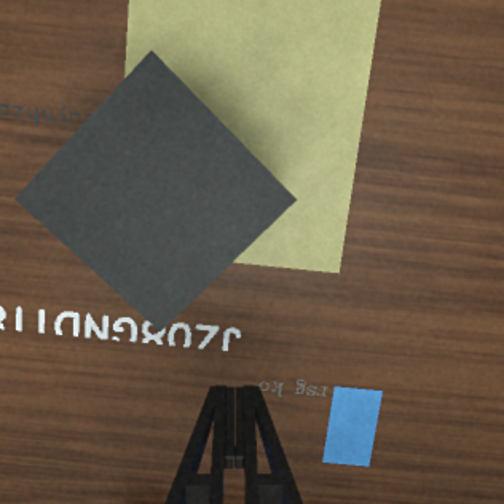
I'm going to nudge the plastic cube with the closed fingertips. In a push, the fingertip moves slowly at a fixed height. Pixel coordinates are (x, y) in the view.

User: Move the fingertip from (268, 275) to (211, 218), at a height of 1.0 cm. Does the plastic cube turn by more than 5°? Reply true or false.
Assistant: false
